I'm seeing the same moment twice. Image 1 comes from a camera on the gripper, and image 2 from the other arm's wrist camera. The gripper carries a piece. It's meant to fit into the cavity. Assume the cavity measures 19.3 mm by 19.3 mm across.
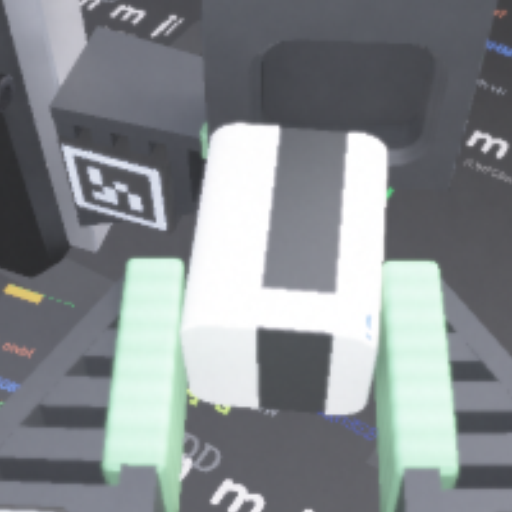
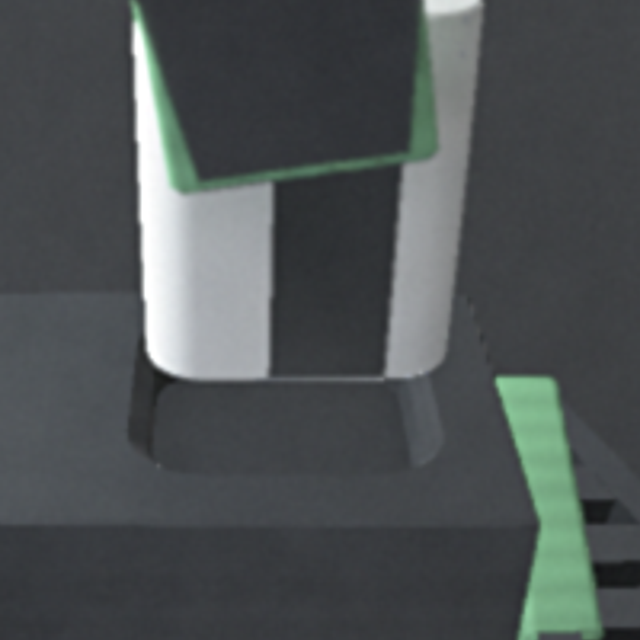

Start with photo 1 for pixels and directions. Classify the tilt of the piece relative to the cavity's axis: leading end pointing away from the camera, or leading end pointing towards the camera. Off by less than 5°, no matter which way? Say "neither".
neither

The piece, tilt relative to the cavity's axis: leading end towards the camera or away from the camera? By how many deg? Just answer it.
0°

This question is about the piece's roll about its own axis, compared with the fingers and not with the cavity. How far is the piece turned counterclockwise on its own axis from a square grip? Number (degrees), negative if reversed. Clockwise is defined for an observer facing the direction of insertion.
0
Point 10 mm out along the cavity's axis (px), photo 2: (286, 263)
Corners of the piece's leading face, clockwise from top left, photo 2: (156, 227), (413, 227), (453, 380), (146, 382)

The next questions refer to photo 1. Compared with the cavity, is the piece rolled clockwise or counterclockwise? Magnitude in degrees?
Counterclockwise, 1°

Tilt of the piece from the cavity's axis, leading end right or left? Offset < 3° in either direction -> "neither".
Right

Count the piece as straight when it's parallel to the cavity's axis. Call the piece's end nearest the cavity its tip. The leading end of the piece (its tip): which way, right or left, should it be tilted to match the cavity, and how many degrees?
Left, 5°
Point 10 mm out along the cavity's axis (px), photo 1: (347, 178)
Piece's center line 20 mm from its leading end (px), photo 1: (280, 344)
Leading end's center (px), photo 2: (292, 297)
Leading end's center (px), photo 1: (297, 180)
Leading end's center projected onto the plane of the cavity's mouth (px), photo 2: (288, 427)
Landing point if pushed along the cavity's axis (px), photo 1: (297, 107)
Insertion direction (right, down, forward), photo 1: [0.02, -0.87, 0.50]
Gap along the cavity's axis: 10 mm

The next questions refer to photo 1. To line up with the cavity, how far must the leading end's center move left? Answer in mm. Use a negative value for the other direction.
-5

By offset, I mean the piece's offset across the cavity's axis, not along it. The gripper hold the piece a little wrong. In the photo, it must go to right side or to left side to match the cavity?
Right side
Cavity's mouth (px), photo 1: (345, 107)
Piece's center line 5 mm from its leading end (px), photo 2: (294, 231)
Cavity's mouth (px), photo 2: (282, 385)

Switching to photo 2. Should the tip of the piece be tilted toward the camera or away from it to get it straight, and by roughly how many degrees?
Toward the camera, 5°

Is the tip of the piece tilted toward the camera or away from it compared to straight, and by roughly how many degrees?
Away from the camera, 5°
